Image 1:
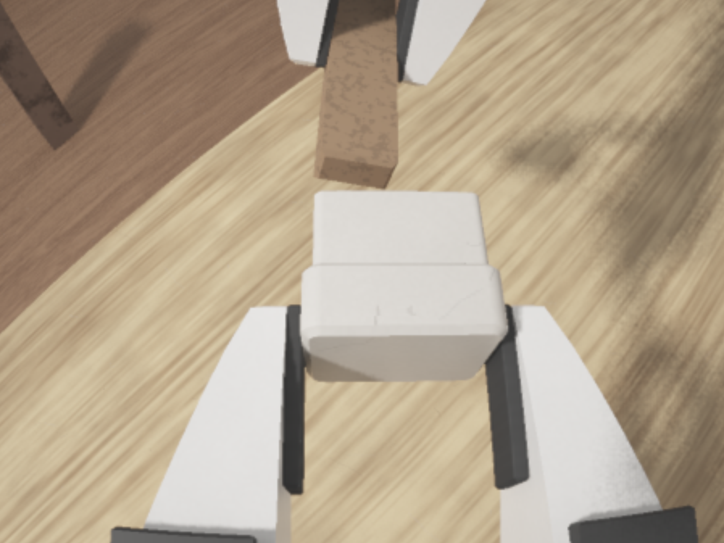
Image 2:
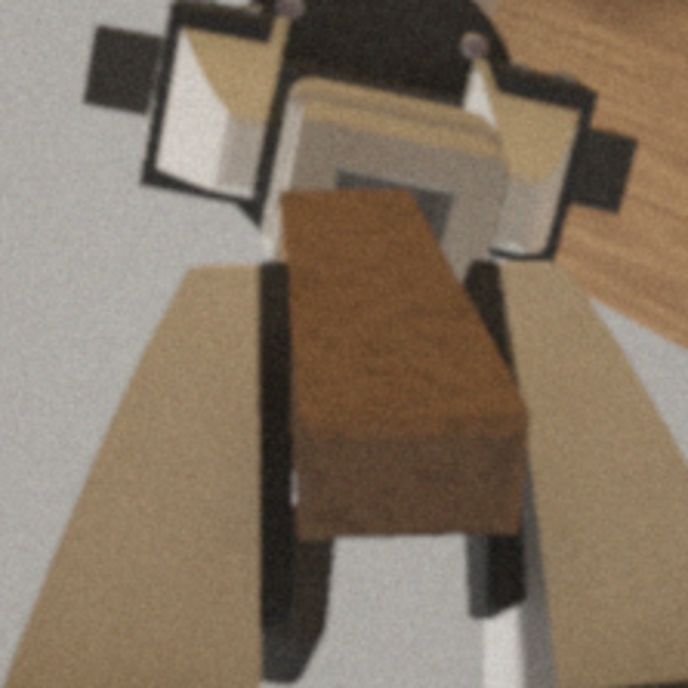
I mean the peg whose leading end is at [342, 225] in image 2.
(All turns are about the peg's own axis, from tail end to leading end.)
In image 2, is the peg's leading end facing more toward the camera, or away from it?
away
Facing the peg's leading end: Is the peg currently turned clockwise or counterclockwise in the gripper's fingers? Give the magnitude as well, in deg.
0°
